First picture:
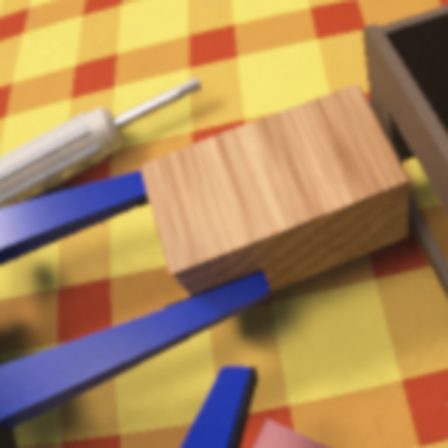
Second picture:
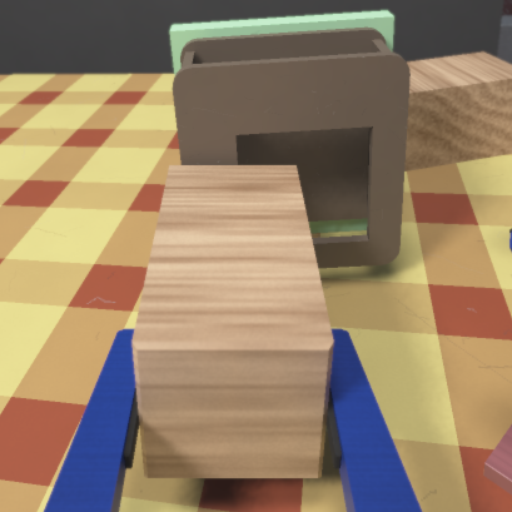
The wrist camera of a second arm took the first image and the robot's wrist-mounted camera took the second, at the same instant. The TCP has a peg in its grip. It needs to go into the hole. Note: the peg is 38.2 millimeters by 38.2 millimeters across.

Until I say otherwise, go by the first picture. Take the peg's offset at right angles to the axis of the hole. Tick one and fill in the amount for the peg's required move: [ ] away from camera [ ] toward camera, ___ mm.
Toward camera, 18.2 mm
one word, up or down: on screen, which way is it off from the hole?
up
